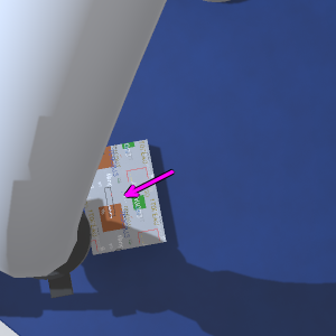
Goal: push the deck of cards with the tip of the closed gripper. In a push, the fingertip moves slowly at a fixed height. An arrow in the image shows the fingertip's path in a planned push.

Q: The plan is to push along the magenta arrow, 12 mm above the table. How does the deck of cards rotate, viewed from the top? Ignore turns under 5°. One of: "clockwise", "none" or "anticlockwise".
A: none
